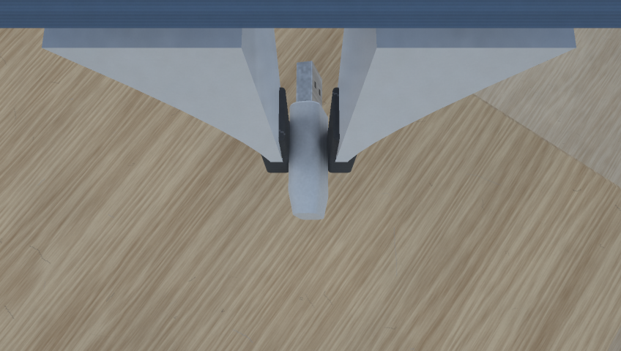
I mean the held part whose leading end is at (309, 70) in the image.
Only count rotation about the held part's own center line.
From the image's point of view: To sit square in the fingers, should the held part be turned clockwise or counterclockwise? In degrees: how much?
Clockwise, 14.5 degrees

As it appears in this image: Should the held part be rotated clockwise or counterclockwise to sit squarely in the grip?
Clockwise

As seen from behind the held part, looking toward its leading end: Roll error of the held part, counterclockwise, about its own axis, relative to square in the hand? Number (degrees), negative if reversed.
+14.5
